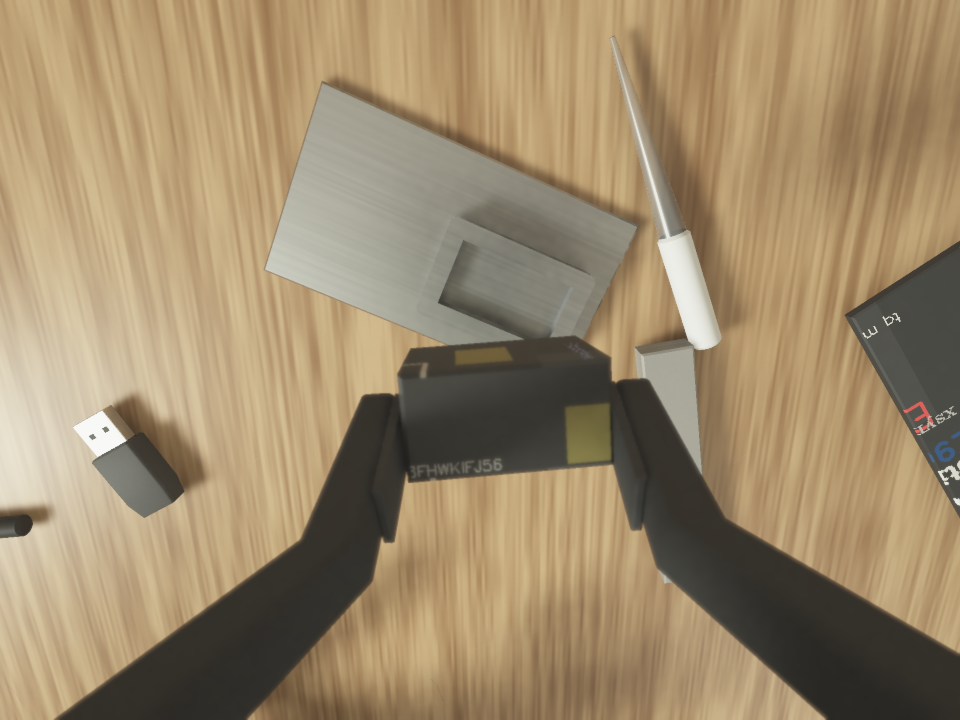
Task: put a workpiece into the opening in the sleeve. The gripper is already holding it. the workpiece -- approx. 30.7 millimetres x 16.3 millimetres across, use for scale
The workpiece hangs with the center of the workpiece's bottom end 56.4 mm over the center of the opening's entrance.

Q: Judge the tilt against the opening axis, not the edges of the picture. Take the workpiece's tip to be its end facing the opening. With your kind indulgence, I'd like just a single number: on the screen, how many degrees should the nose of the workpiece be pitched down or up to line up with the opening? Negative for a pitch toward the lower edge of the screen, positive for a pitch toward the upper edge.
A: +7°
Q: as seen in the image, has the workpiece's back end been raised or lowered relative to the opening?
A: it's been raised.
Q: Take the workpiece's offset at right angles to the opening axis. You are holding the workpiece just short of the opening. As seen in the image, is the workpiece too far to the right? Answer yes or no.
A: No
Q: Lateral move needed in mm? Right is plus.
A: 3 mm
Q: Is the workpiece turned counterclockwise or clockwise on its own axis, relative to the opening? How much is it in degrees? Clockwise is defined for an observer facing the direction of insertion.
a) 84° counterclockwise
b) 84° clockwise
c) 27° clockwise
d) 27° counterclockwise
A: d
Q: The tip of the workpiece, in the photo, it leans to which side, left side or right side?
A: left
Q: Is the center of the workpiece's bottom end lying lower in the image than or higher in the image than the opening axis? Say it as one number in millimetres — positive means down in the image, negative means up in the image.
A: 6
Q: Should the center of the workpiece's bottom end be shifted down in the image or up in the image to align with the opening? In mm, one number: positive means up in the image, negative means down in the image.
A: 6
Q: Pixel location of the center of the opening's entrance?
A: (505, 295)
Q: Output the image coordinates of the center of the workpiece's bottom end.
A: (496, 383)
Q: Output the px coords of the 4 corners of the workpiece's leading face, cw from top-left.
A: (414, 350), (571, 338), (574, 415), (422, 428)
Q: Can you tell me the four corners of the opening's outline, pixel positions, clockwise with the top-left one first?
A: (463, 240), (573, 288), (545, 348), (437, 303)
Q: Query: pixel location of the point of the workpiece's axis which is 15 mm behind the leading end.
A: (502, 402)
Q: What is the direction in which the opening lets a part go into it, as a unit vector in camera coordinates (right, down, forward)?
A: [0.00, -0.30, 0.95]
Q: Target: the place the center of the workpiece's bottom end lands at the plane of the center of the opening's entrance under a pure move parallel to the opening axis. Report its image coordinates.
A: (494, 318)
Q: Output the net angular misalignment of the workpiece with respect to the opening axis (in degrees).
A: 8
